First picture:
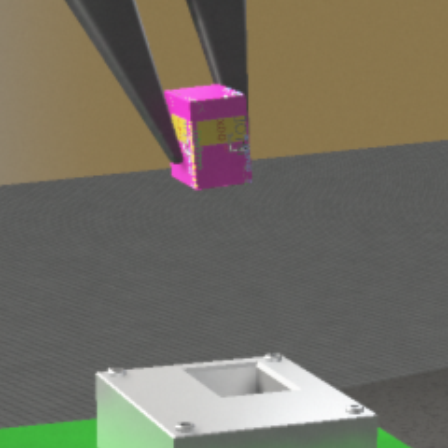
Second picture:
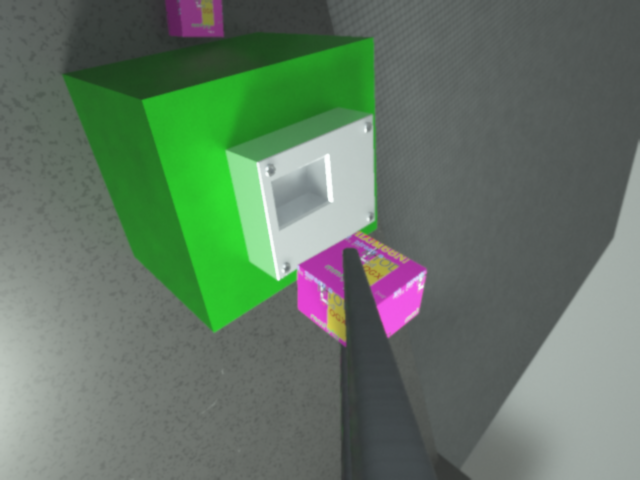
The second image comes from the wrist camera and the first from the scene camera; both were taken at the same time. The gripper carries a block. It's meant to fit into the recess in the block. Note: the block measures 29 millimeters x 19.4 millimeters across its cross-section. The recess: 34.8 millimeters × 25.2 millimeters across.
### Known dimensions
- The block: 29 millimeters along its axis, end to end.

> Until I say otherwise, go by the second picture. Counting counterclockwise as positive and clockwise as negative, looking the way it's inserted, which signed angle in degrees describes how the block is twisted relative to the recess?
-3°
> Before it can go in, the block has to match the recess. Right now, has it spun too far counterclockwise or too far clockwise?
clockwise
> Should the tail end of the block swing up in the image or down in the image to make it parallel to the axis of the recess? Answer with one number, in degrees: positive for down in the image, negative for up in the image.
-4
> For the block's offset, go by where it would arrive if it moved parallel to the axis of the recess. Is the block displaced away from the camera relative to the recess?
No
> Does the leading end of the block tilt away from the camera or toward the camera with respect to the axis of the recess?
toward
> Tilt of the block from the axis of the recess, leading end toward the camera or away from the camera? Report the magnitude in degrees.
toward, 4°
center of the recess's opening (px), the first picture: [240, 378]
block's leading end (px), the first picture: [211, 179]
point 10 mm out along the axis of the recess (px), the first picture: [240, 349]
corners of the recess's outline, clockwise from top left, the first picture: [186, 369], [256, 362], [296, 388], [223, 396]
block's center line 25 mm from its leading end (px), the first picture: [205, 106]
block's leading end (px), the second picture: [328, 268]
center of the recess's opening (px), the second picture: [304, 192]
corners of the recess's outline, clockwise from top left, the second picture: [273, 181], [327, 157], [330, 201], [280, 228]
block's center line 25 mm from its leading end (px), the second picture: [383, 305]
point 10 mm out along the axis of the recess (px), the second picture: [317, 197]
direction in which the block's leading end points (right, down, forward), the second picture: [-0.67, -0.42, 0.61]
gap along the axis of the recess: 59.0 mm
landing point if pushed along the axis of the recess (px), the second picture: [235, 216]
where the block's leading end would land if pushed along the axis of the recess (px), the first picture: [211, 348]
